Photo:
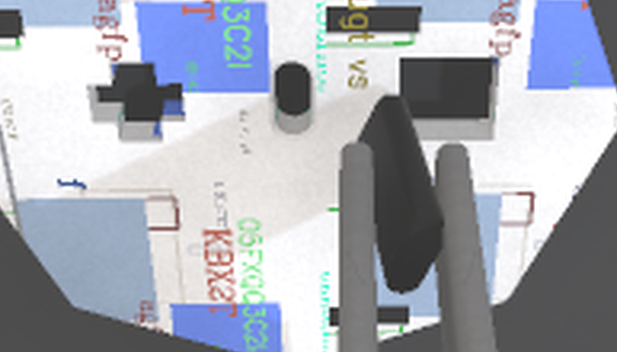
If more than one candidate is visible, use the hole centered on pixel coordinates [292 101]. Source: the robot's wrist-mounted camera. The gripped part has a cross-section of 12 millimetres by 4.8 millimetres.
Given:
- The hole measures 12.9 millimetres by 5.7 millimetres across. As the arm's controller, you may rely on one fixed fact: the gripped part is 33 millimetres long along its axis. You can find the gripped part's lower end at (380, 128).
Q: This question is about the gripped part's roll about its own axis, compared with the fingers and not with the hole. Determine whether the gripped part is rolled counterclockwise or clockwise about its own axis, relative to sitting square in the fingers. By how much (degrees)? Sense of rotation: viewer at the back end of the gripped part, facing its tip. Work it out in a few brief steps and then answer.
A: Across its tip, its midline runs from (365, 123) to (394, 133)
Square in the fingers, that would run from (364, 129) to (396, 127)
So it's rolled about 26° clockwise
=> clockwise, 26 degrees

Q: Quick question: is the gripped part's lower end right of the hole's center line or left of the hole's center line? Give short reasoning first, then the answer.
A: Tip at (380, 128), hole at (292, 101)
Gap along the axis ≈ 5.3 mm
Pushed straight in, it lands at (378, 109)
Its miss has a component of 85.8 px right
Scale that way ≈ 6.61 px/mm
Offset = 85.8 / 6.61 = 13.0 mm
=> right

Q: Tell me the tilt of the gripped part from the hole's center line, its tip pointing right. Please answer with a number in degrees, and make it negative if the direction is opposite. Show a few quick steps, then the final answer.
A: Tip at (380, 128)
30 mm back along its center line: (413, 244)
If it were straight, that would be at (390, 257)
The difference has a component of 23.1 px right
At about 7.89 px/mm, that's 23.1 / 7.89 = 2.9 mm
Its back end leans asin(2.9 / 30) = 6° that way, so its tip points left
=> -6

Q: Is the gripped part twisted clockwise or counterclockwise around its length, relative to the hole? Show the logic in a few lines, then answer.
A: Across its tip, its midline runs from (365, 123) to (394, 133)
Matched to the hole, that would run from (364, 129) to (396, 127)
So it's rolled about 26° clockwise
=> clockwise

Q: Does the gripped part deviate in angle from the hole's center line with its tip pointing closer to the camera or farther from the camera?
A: farther
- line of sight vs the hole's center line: 32 degrees
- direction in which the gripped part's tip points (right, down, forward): [-0.12, -0.52, 0.85]
